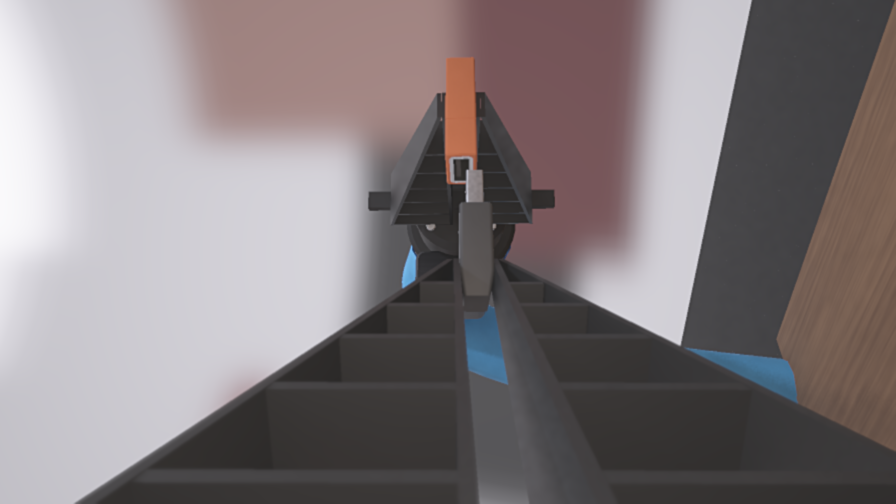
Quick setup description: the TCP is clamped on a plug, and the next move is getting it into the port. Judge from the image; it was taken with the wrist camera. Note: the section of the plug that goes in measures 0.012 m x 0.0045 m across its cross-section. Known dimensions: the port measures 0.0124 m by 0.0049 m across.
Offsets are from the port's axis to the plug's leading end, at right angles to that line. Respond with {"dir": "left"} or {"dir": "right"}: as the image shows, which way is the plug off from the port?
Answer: {"dir": "right"}

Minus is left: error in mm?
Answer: 3.7 mm

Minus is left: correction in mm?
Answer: -3.7 mm

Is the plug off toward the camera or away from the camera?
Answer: toward the camera
